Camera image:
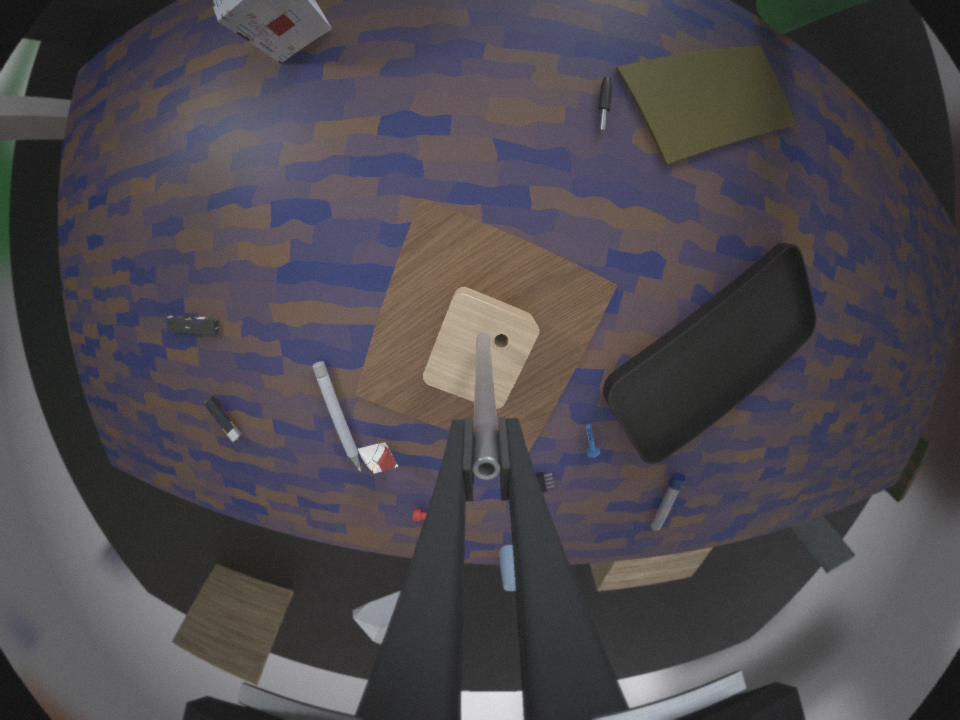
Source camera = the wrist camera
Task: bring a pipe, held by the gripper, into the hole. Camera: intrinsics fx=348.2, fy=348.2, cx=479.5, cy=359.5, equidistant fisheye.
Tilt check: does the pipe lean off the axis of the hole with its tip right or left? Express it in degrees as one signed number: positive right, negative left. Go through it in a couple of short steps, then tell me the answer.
Tip at (483, 338)
50 mm back along its center line: (483, 368)
If it were straight, that would be at (483, 368)
The difference has a component of 0.0 px right
At about 1.96 px/mm, that's 0.0 / 1.96 = 0.0 mm
Its rear end leans asin(0.0 / 50) = 0° that way
=> 0
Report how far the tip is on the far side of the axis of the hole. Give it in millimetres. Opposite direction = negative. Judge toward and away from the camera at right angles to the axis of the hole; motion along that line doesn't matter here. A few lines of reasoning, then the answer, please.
Tip at (483, 338), hole at (501, 340)
Gap along the axis ≈ 7.5 mm
Pushed straight in, it lands at (482, 335)
Its miss has a component of 7.4 px towards the camera
Scale that way ≈ 1.43 px/mm
Offset = 7.4 / 1.43 = 5.2 mm
=> -5.2
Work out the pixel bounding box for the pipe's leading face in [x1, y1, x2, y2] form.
[476, 332, 489, 345]
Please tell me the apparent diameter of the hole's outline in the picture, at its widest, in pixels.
14
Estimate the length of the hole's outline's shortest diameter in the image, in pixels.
13
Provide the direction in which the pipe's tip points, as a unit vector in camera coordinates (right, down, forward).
[0.00, -0.36, 0.93]
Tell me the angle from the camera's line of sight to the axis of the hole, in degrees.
18
